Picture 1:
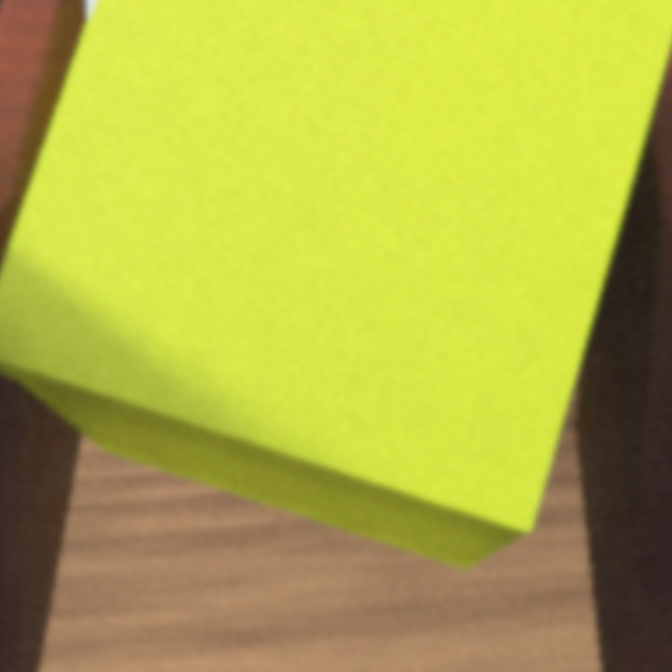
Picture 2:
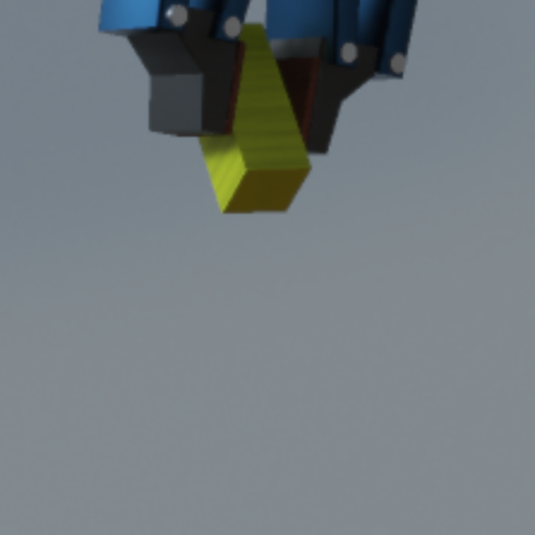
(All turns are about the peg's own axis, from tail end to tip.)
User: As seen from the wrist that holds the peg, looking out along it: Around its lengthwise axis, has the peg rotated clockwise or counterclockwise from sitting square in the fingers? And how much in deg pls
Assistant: 15° clockwise

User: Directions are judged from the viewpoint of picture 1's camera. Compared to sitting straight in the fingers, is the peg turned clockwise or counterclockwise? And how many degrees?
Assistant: 15° clockwise

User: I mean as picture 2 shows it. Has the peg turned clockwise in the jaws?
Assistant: no

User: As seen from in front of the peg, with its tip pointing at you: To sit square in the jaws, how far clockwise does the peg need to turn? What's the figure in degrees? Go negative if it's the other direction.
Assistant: +15

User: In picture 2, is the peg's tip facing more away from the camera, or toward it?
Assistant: toward
